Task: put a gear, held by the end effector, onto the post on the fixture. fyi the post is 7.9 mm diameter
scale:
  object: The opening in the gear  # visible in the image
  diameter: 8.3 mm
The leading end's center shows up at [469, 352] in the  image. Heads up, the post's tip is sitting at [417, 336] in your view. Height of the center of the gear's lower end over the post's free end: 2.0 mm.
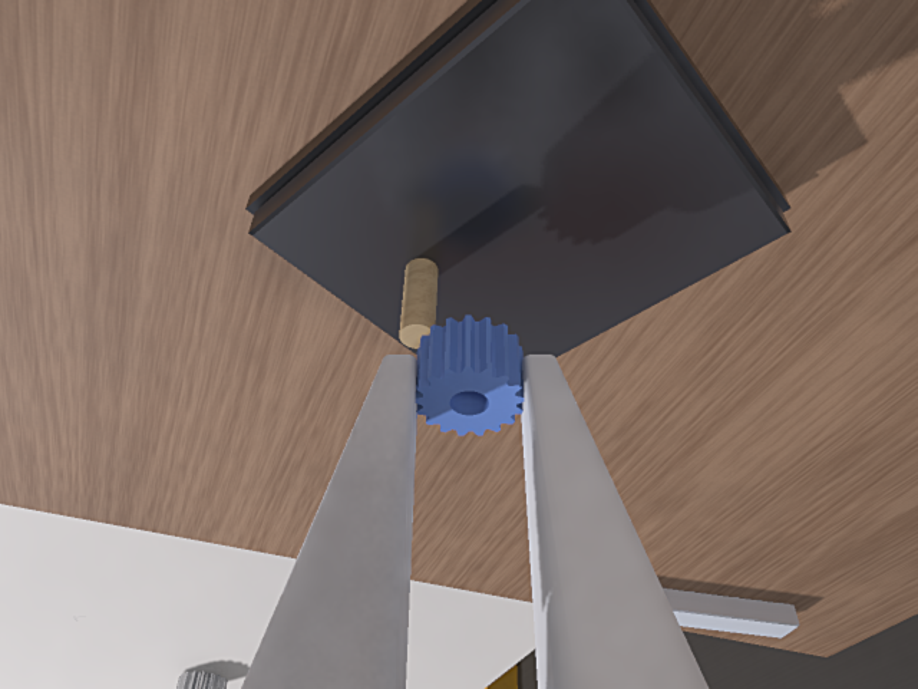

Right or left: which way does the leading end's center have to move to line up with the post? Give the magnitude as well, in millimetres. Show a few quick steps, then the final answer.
Leading end at [469, 352], post at [417, 336]
Gap along the axis ≈ 2.0 mm
Pushed straight on, it lands at [469, 345]
Its miss has a component of 53.0 px right
Scale that way ≈ 4.49 px/mm
Offset = 53.0 / 4.49 = 11.8 mm
Final answer: 11.8 mm left
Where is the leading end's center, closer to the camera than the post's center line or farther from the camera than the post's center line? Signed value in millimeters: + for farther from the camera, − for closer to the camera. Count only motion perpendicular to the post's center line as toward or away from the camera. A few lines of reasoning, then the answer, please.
Leading end at [469, 352], post at [417, 336]
Gap along the axis ≈ 2.0 mm
Pushed straight on, it lands at [469, 345]
Its miss has a component of 6.8 px farther from the camera
Scale that way ≈ 3.05 px/mm
Offset = 6.8 / 3.05 = 2.2 mm
Final answer: 2.2
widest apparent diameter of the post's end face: 35 px
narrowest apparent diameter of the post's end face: 24 px
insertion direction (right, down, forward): [0.02, -0.74, 0.68]
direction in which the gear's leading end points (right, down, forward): [0.02, -0.74, 0.68]
